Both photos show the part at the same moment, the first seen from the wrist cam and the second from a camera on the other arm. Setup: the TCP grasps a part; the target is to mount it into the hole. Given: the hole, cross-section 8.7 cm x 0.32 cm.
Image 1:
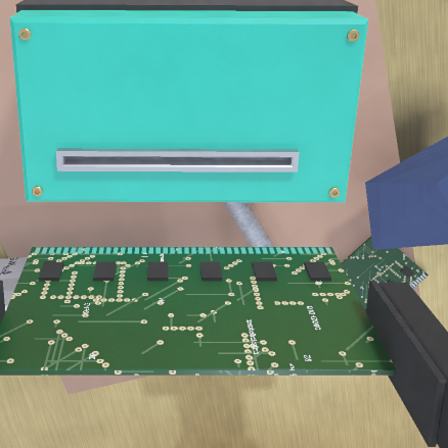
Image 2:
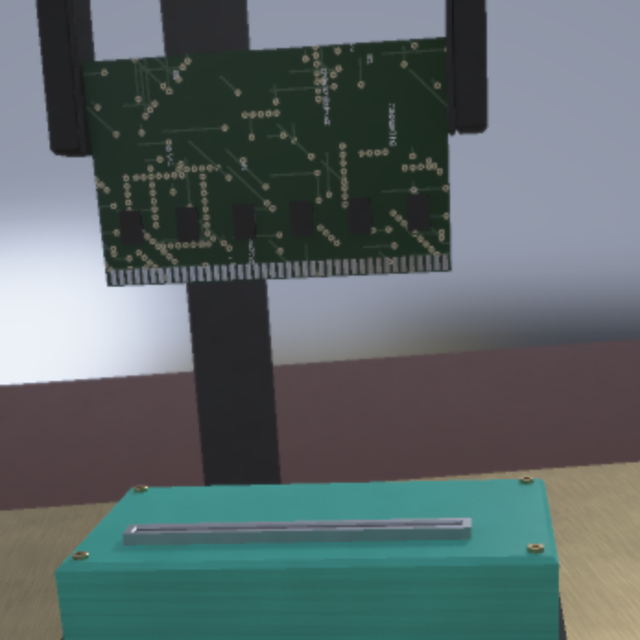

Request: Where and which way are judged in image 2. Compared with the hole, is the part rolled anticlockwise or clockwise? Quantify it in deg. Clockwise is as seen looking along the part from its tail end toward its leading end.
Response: 0°
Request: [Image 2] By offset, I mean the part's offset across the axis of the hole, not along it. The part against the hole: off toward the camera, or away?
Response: toward the camera
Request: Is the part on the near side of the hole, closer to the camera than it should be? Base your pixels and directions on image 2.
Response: Yes
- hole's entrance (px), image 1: [177, 161]
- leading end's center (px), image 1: [181, 249]
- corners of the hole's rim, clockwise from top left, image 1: [64, 157], [290, 158], [289, 166], [64, 165]
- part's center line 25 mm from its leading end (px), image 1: [184, 298]
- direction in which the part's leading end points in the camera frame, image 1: [0.00, -0.38, 0.93]
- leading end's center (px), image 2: [276, 279]
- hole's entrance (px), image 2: [295, 525]
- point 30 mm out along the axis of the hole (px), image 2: [287, 414]
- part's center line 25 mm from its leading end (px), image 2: [269, 172]
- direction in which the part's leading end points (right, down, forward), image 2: [0.06, 0.94, 0.33]
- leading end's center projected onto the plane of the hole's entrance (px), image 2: [293, 528]
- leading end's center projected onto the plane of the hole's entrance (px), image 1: [177, 166]
